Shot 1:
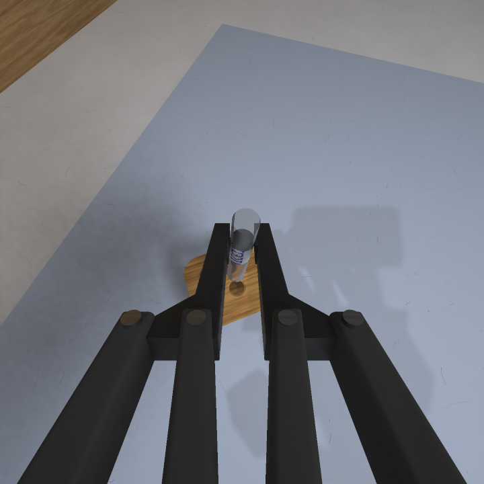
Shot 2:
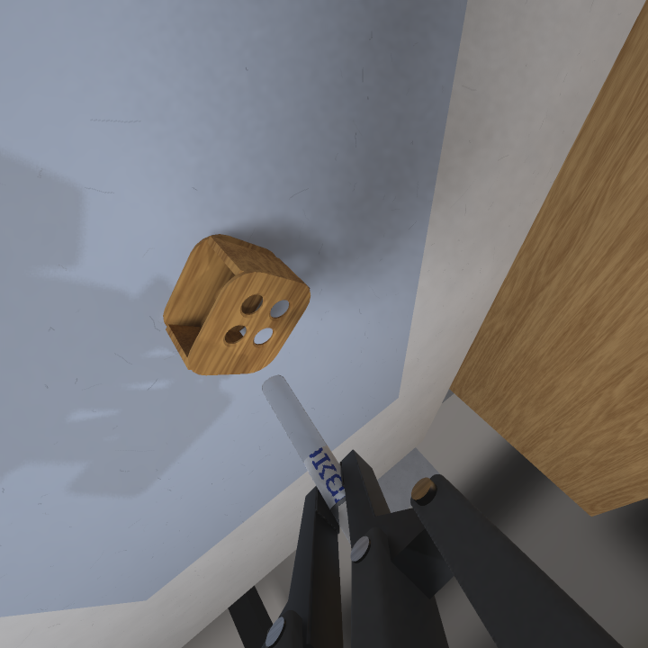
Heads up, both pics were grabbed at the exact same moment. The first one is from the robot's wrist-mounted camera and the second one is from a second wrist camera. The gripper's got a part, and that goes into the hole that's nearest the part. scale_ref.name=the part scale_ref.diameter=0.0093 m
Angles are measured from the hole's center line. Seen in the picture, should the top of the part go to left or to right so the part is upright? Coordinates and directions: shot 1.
left
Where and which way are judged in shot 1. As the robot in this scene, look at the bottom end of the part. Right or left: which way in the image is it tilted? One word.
left
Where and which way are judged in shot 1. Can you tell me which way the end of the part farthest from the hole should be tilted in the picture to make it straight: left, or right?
Left
